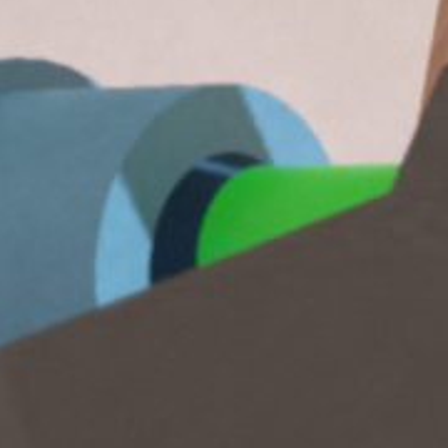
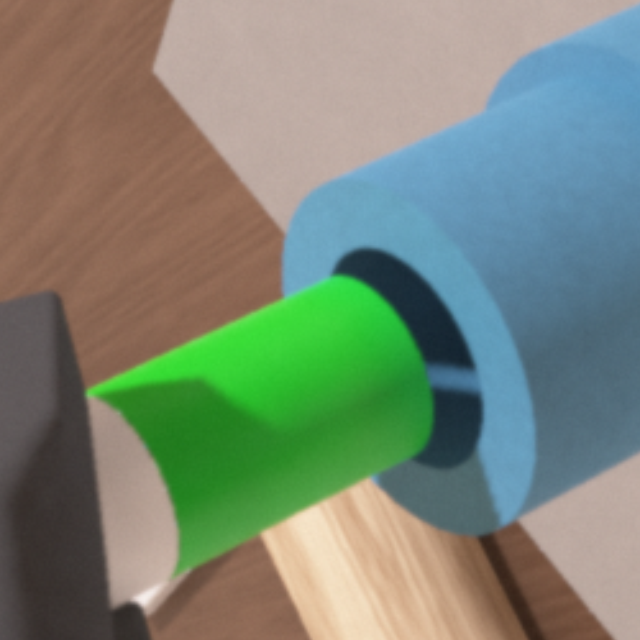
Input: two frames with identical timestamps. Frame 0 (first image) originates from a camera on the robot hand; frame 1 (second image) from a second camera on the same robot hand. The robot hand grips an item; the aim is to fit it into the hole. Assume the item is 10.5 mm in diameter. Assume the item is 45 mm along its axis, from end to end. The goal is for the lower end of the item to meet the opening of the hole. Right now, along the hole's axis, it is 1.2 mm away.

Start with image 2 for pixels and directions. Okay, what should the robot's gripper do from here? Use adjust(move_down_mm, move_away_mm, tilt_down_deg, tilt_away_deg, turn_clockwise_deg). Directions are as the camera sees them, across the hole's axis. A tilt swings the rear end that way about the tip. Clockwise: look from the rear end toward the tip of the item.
adjust(0.4, -0.8, 0, 0, 0)
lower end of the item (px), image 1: (257, 259)
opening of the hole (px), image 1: (230, 267)
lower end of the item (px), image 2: (374, 364)
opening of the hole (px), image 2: (402, 358)
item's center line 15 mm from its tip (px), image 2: (148, 474)
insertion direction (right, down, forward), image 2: [0.83, -0.35, 0.44]
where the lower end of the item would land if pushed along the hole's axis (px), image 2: (391, 355)
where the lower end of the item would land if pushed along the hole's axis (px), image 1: (240, 259)
